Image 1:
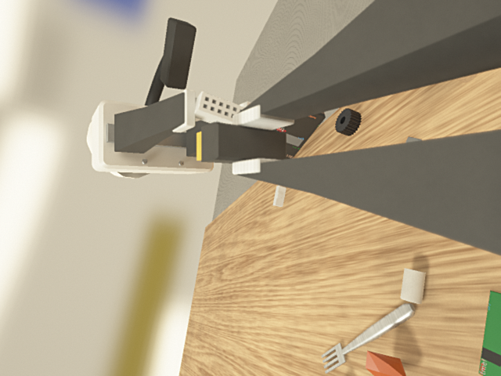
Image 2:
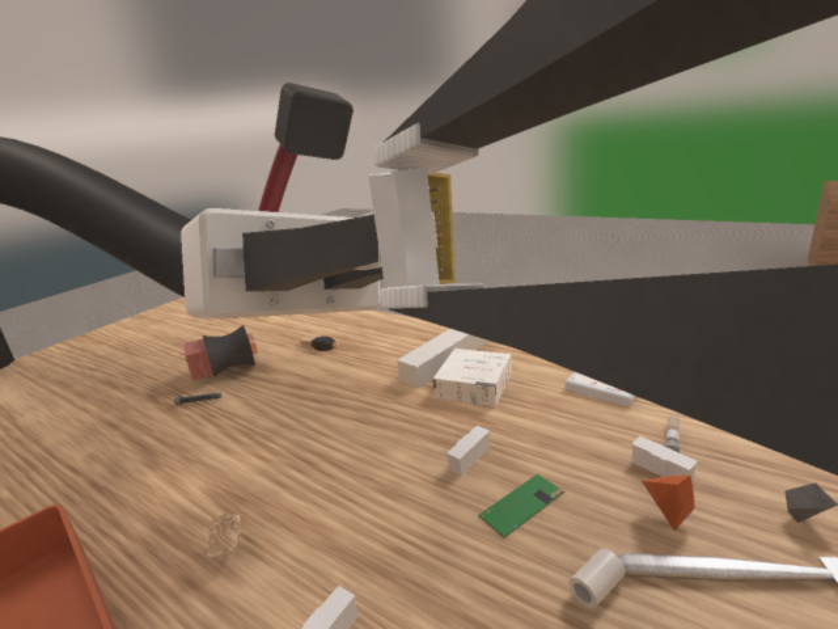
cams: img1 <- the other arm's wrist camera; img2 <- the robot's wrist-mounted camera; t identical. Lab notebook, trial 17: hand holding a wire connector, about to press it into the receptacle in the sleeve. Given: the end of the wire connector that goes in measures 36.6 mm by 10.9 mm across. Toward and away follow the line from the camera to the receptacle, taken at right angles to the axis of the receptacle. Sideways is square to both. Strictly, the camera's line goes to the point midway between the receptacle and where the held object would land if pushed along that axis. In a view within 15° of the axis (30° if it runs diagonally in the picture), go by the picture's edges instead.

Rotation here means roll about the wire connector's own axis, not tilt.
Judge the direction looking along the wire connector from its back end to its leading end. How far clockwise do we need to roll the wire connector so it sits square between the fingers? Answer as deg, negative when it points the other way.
13
